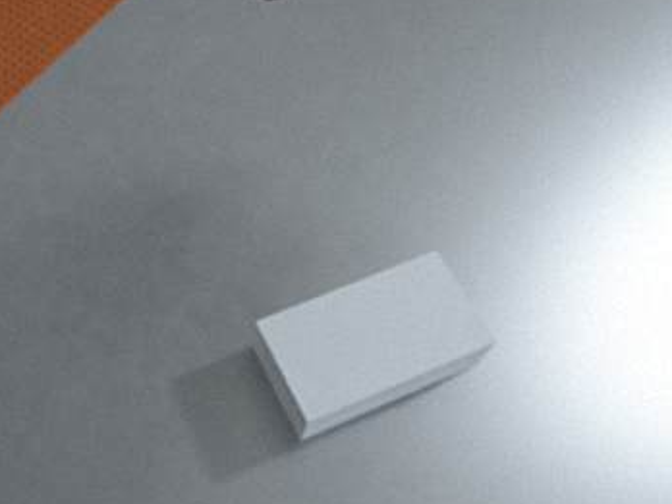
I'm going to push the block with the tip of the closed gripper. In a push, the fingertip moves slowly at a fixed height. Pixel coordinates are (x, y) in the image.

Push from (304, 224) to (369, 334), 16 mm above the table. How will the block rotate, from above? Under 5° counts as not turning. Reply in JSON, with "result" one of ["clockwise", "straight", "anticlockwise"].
{"result": "straight"}
